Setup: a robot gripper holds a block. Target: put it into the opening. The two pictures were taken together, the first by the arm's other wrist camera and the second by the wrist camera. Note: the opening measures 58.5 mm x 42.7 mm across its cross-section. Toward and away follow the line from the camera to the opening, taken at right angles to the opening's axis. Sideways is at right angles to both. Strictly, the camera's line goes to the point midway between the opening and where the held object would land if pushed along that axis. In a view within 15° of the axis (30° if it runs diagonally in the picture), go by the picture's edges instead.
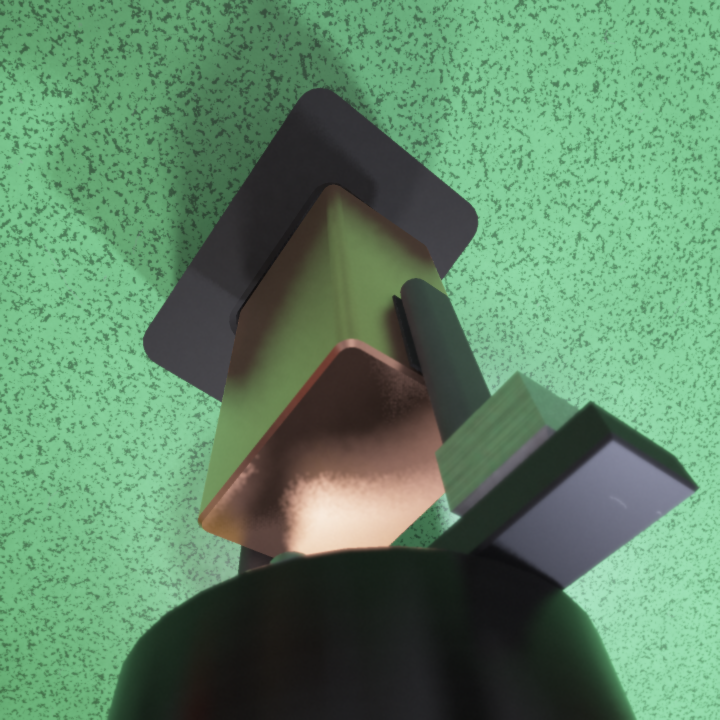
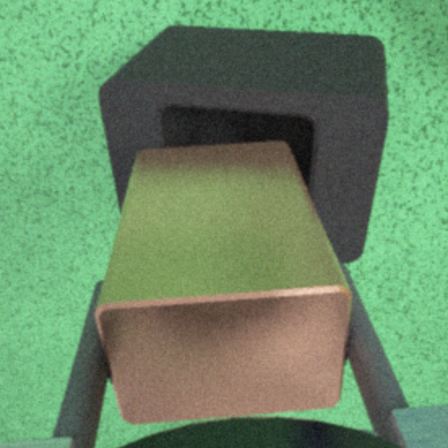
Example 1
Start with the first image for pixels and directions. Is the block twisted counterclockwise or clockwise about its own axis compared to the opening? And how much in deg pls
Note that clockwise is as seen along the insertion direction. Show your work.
Across its tip, its midline runs from [283, 253] to [378, 312]
Matched to the opening, that would run from [284, 251] to [376, 313]
So it's rolled about 2° counterclockwise
Answer: counterclockwise, 2 degrees
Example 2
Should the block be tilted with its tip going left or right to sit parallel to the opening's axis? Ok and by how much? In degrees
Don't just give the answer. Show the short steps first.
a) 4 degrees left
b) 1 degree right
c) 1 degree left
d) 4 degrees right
Tip at [332, 283]
50 mm back along its center line: [338, 373]
If it were straight, that would be at [354, 318]
The difference has a component of 14.9 px left
At about 4.12 px/mm, that's 14.9 / 4.12 = 3.6 mm
Its back end leans asin(3.6 / 50) = 4° that way, so its tip points right
Answer: a
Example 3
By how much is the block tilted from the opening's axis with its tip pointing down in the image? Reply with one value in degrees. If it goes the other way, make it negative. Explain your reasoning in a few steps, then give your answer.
Tip at [332, 283]
50 mm back along its center line: [338, 373]
If it were straight, that would be at [354, 318]
The difference has a component of 56.9 px down in the image
At about 4.01 px/mm, that's 56.9 / 4.01 = 14.2 mm
Its back end leans asin(14.2 / 50) = 16° that way, so its tip points up in the image
Answer: -16
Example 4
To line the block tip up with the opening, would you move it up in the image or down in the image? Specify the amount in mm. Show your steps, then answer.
Tip at [332, 283], opening at [328, 291]
Gap along the axis ≈ 16.2 mm
Pushed straight in, it lands at [327, 276]
Its miss has a component of 14.9 px up in the image
Scale that way ≈ 2.89 px/mm
Offset = 14.9 / 2.89 = 5.2 mm
Answer: down, 5.2 mm
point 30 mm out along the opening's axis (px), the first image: [338, 308]
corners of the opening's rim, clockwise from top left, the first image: [327, 181], [426, 257], [329, 390], [228, 325]
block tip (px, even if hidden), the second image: [215, 193]
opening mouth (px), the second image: [235, 165]
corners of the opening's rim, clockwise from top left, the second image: [157, 107], [315, 119], [306, 218], [168, 203]
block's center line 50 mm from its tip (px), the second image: [221, 270]
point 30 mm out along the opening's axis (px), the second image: [216, 207]
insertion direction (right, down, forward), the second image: [0.20, -0.63, 0.75]
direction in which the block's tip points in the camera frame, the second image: [-0.07, -0.55, 0.83]
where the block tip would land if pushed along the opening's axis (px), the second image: [225, 172]
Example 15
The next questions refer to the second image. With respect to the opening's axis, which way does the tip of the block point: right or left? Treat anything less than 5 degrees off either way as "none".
left
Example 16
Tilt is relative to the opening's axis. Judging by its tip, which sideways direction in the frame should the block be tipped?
Right
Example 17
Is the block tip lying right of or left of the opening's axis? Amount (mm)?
left, 2.4 mm
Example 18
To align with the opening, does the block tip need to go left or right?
right
